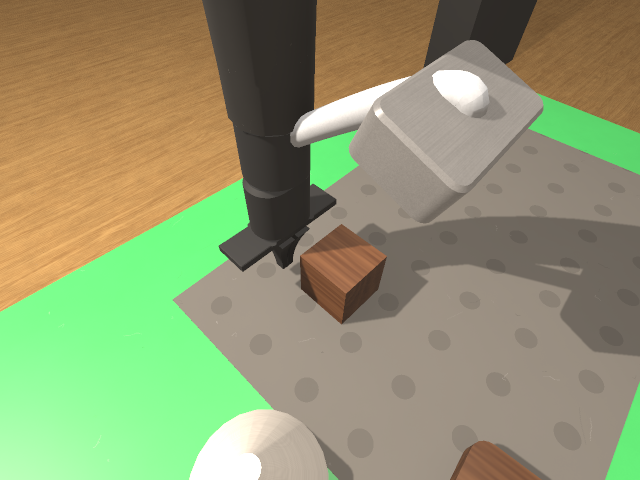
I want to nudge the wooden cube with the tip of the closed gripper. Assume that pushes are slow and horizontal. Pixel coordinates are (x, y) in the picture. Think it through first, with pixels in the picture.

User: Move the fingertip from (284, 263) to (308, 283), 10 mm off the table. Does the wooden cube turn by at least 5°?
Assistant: Center of mass: (341, 273)
Looking along the push, its line passes 18 mm right of the center of mass.
Pushing on the right turns it counterclockwise.
Answer: Yes
